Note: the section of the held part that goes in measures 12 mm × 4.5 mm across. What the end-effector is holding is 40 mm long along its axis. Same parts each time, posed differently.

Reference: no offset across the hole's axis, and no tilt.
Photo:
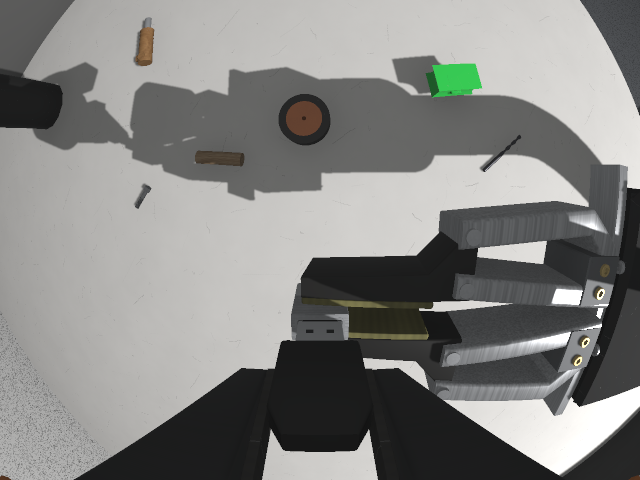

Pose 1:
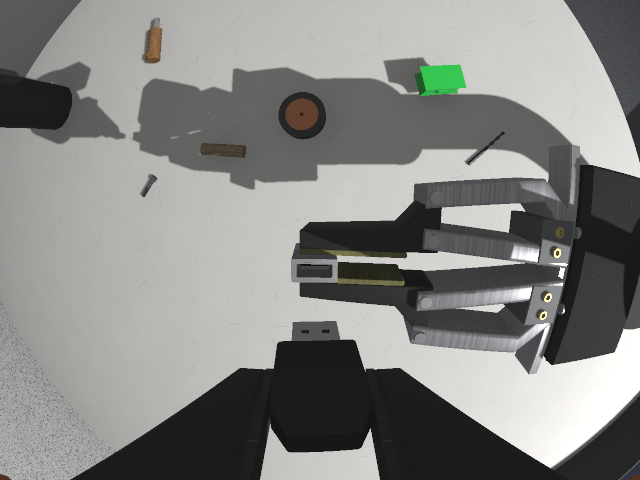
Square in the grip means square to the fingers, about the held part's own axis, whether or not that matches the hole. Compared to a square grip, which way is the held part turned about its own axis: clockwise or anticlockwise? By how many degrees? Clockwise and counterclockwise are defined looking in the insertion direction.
0 degrees
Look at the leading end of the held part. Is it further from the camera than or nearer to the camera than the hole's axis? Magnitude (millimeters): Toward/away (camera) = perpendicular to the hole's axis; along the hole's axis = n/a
8.8 mm further
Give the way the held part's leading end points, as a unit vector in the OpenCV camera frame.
[-0.06, -0.21, 0.98]

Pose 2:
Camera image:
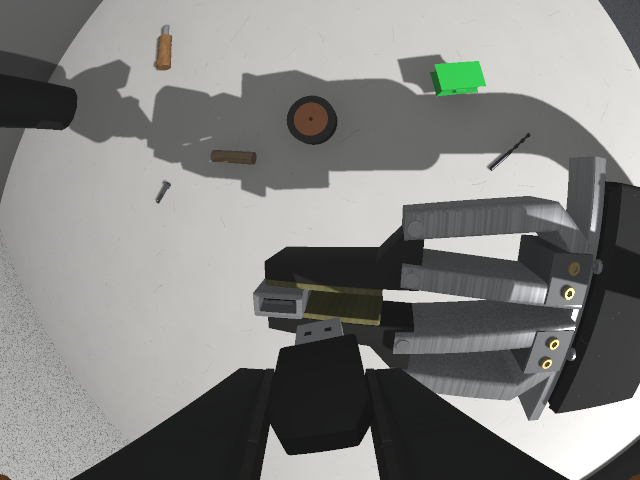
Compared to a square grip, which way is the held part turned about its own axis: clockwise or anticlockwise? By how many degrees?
14 degrees anticlockwise
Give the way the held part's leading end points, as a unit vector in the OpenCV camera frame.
[0.00, -0.21, 0.98]

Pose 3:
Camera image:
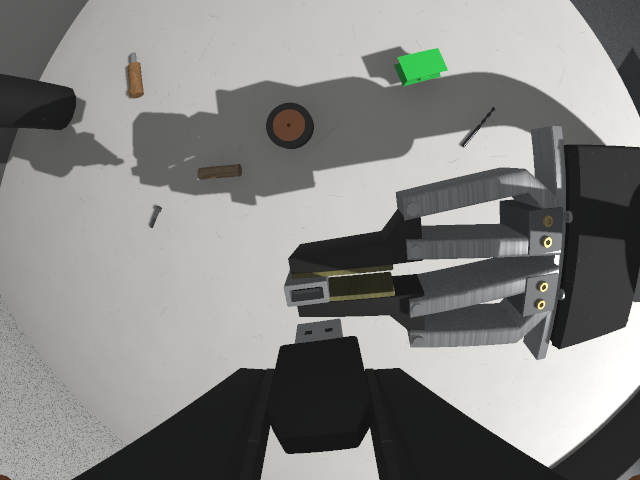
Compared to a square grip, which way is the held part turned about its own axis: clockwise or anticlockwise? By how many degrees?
9 degrees anticlockwise
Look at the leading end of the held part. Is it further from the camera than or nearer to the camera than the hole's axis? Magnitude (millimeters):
2.5 mm nearer
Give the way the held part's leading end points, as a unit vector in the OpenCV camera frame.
[0.00, -0.21, 0.98]
